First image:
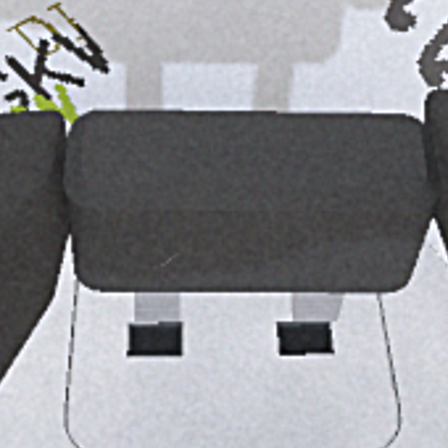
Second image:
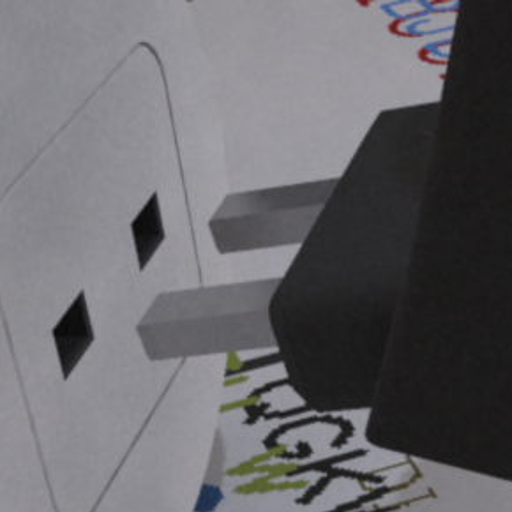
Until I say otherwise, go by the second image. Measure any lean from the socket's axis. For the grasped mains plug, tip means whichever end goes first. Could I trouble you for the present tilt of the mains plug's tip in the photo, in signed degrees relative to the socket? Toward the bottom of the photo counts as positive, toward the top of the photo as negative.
+8°
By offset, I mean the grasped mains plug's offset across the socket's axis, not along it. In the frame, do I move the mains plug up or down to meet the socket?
down
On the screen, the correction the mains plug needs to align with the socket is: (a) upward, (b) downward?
(b) downward
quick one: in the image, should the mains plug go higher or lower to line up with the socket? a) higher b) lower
b
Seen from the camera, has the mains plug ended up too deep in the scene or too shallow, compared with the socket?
Too shallow
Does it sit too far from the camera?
No.
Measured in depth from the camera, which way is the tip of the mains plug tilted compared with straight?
Away from the camera
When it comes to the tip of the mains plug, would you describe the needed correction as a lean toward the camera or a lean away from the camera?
Toward
